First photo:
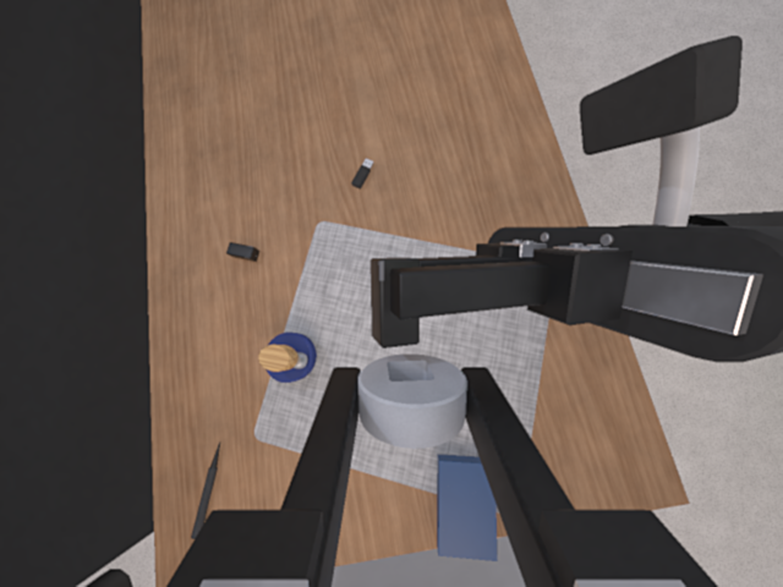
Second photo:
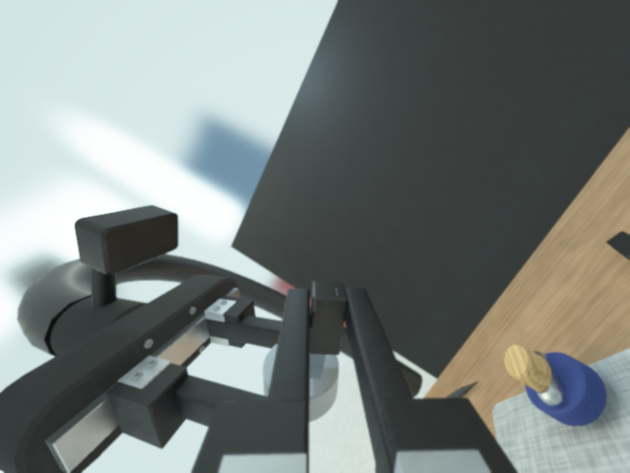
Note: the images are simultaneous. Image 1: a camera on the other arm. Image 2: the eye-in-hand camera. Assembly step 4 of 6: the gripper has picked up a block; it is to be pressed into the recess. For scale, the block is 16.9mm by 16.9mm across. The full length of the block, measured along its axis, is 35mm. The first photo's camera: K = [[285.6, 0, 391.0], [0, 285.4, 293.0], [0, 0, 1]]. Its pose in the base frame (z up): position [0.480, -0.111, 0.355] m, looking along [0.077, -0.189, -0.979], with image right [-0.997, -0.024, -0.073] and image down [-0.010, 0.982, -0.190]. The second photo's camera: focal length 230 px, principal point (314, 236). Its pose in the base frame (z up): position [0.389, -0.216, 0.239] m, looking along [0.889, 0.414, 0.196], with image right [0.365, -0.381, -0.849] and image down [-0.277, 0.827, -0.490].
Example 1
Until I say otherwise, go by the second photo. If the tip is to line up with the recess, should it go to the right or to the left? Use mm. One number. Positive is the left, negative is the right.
+8.0

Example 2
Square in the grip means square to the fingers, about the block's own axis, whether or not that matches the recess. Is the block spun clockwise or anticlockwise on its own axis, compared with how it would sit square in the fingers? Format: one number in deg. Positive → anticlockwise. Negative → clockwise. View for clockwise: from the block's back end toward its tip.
0

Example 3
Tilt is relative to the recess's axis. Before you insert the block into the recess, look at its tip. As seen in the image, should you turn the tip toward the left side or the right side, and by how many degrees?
The right side, 3 degrees

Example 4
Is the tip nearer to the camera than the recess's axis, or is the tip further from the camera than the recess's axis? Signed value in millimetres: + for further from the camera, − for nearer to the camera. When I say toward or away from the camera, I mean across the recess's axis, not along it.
+4.0

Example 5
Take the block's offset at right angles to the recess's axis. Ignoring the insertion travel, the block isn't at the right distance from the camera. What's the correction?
Bring it closer to the camera.

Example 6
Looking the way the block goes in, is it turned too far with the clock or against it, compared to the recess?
Against it

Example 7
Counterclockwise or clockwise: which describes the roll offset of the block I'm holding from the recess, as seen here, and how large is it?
Counterclockwise, 14°.

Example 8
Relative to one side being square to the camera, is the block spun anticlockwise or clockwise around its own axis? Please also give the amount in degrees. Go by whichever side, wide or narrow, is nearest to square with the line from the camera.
anticlockwise, 8 degrees

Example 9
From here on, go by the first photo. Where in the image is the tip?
(394, 341)

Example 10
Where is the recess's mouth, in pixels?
(409, 370)

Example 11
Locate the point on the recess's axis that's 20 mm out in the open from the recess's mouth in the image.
(409, 323)

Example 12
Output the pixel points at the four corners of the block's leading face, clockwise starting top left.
(373, 337), (404, 334), (417, 344), (382, 348)

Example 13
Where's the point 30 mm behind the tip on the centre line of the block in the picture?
(394, 271)

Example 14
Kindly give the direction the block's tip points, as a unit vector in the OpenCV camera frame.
[0.01, 0.99, 0.15]

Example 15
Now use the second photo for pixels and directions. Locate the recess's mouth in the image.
(308, 363)

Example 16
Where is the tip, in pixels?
(323, 343)

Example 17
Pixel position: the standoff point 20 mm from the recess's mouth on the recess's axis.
(308, 333)

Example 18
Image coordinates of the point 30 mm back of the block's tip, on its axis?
(328, 297)

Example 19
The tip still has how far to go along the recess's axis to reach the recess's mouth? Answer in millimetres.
10.1 mm

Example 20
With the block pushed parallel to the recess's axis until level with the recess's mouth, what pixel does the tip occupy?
(322, 358)

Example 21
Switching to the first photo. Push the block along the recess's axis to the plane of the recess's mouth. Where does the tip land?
(394, 363)
